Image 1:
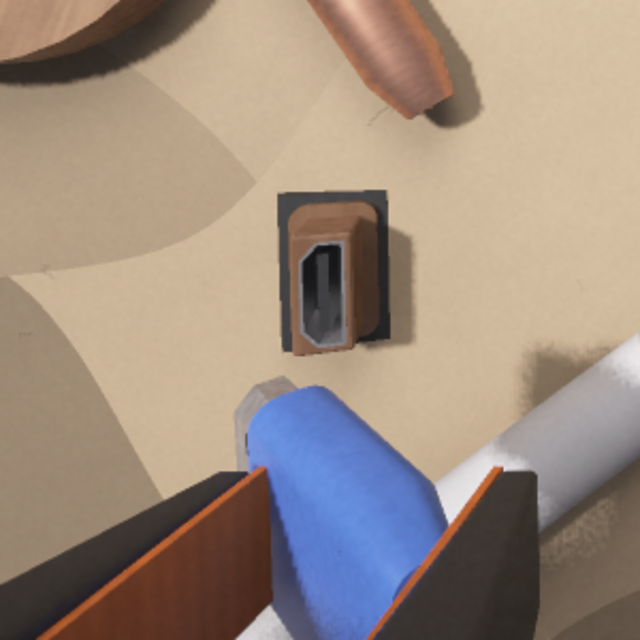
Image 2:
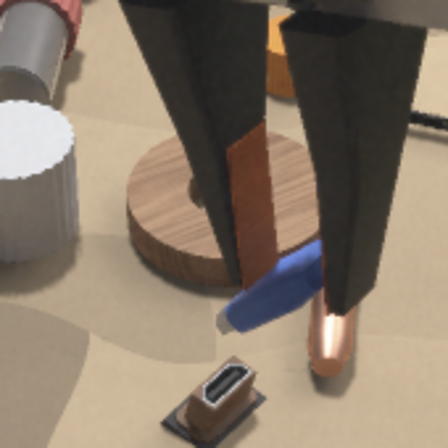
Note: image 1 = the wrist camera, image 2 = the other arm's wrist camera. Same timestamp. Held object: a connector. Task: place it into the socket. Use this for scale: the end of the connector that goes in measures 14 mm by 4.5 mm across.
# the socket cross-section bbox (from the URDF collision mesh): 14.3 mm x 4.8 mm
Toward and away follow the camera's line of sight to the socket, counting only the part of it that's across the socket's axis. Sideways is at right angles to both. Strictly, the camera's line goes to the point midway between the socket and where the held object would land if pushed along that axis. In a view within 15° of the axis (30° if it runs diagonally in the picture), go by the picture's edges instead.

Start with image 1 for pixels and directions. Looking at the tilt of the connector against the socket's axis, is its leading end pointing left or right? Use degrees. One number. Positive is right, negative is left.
-27
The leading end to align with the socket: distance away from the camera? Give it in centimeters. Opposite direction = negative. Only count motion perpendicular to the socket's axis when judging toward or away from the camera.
-0.44
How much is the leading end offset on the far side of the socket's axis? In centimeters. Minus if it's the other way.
0.44
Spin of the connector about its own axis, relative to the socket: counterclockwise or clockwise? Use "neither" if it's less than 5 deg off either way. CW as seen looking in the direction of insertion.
neither
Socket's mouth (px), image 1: [322, 295]
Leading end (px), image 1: [261, 446]
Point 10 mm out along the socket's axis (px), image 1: [308, 321]
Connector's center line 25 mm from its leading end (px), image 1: [367, 571]
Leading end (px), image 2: [236, 309]
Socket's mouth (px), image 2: [224, 382]
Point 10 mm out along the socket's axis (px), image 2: [231, 358]
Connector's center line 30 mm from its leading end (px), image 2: [312, 272]
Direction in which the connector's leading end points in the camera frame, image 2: [-0.40, 0.15, 0.90]
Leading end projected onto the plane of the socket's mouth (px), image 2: [211, 392]
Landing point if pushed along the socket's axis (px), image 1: [320, 327]
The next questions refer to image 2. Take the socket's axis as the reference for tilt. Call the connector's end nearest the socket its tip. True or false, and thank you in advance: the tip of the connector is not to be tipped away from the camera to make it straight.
True
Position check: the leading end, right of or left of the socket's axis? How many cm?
Left, 0.23 cm
